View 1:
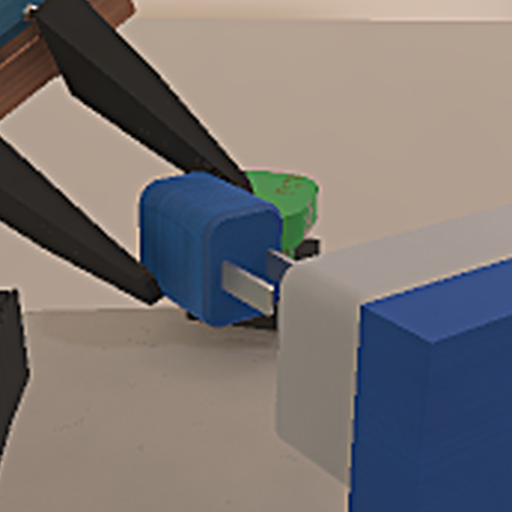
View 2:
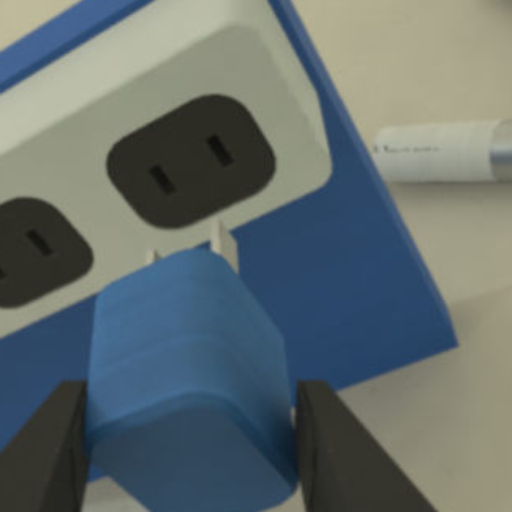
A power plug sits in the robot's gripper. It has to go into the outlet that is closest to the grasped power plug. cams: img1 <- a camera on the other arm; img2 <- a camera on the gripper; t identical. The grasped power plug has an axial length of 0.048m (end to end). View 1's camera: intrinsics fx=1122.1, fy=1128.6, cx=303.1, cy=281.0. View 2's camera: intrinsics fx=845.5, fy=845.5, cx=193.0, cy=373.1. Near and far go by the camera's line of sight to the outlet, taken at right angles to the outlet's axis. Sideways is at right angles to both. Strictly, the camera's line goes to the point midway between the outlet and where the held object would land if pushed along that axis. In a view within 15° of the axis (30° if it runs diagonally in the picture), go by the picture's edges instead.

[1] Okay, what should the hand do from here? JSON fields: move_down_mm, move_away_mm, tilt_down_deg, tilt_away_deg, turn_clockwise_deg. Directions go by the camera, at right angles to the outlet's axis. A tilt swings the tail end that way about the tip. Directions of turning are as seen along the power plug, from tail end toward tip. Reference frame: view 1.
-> {"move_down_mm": 0.4, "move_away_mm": 0.3, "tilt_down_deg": 0, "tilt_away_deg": 0, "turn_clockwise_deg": 0}

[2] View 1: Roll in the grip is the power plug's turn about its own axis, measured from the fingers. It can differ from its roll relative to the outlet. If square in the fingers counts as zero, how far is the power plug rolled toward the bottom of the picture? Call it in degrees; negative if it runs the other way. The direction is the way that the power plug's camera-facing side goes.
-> -31
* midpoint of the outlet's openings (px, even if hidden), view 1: (367, 337)
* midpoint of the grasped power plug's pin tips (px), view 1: (295, 295)
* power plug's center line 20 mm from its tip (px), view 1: (241, 265)
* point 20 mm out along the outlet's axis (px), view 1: (306, 303)
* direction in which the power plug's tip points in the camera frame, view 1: [0.62, 0.33, -0.71]
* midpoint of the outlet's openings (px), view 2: (191, 167)
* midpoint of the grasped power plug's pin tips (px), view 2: (191, 245)
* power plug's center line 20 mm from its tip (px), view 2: (192, 327)
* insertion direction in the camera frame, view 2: [-0.01, -0.74, 0.67]
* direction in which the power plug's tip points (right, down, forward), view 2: [-0.01, -0.74, 0.67]
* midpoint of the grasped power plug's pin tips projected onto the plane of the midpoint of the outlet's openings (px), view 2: (190, 165)
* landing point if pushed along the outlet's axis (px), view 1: (367, 335)
